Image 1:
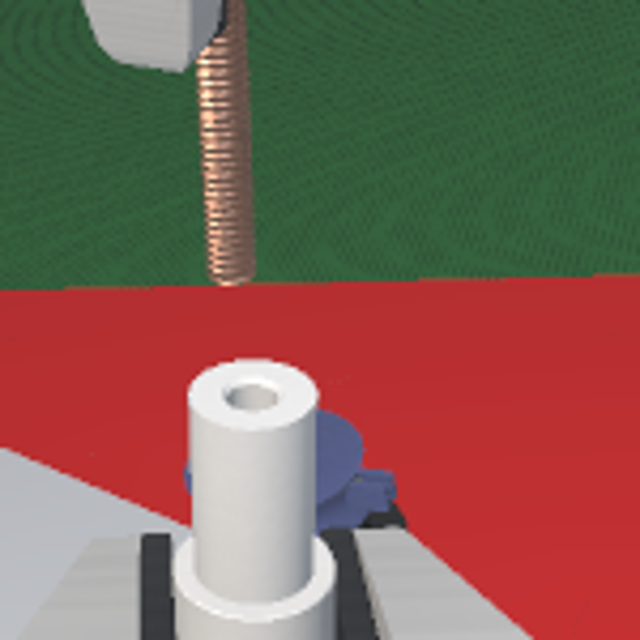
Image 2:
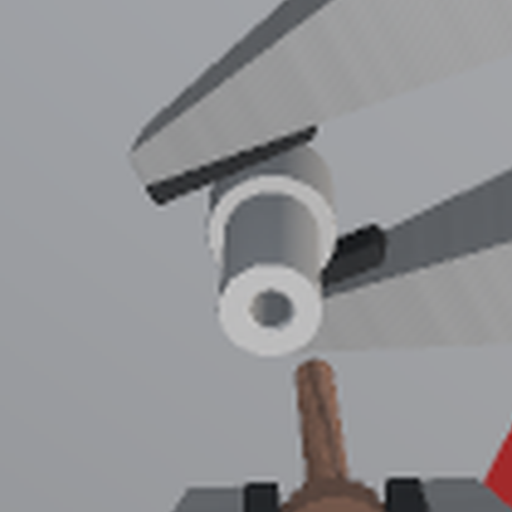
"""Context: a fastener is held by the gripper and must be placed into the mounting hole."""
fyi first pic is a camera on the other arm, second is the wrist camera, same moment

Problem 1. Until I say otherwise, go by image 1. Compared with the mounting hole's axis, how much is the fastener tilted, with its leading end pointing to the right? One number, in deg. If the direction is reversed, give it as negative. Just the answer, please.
+1.6

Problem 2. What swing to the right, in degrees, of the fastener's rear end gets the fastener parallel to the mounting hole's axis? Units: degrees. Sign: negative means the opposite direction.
+1.6

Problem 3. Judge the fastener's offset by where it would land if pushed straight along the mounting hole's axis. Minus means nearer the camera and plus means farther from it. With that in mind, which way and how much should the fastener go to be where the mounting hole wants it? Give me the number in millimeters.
+3.2 mm

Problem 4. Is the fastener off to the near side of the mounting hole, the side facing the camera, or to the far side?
near
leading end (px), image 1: (231, 274)
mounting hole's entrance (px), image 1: (252, 393)
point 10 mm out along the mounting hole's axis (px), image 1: (251, 259)
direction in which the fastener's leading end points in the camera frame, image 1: [0.11, 0.83, 0.55]
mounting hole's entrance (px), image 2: (270, 310)
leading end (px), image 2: (314, 375)
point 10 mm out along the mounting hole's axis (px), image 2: (269, 372)
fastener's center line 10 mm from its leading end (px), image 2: (323, 446)
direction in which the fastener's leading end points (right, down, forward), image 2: [0.03, -0.45, 0.89]
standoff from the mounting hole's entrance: 10.7 mm
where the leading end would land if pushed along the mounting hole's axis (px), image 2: (312, 309)
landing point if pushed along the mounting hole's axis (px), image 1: (233, 421)
